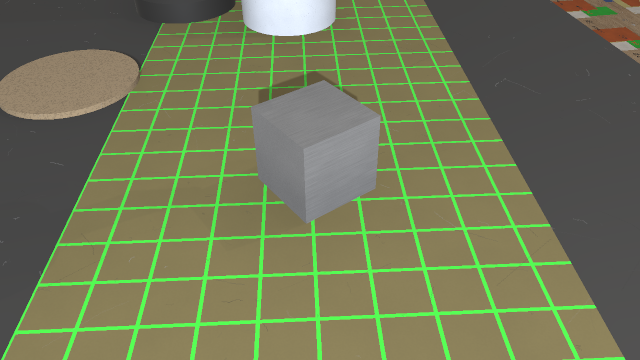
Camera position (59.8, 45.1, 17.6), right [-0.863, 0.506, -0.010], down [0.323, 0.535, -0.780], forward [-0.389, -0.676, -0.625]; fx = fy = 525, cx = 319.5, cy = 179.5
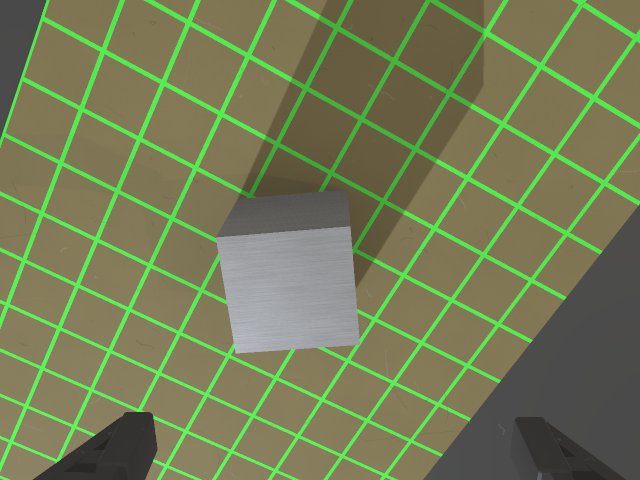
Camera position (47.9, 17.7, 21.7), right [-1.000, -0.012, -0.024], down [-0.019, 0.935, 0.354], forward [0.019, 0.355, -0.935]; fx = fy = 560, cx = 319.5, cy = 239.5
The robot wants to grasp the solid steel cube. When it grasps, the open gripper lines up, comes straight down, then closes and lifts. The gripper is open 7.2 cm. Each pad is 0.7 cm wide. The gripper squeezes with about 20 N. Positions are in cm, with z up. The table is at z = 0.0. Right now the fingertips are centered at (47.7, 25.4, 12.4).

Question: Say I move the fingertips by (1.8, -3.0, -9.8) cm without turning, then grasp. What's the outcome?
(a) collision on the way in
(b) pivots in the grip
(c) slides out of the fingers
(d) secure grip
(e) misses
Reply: e

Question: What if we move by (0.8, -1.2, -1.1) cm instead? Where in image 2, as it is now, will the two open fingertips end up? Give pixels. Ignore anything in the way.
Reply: (128, 349) and (464, 353)

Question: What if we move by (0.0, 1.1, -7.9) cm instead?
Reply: (227, 300) and (438, 302)

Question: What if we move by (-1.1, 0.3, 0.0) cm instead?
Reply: (211, 443) and (565, 448)
